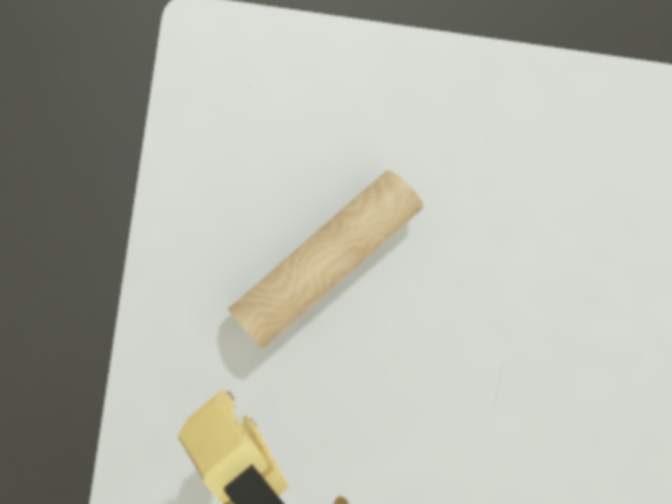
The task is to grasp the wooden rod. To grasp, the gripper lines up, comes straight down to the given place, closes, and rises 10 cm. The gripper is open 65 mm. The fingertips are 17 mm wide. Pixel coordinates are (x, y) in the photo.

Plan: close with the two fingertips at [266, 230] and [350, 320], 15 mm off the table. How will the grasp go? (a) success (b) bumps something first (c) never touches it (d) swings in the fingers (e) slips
a
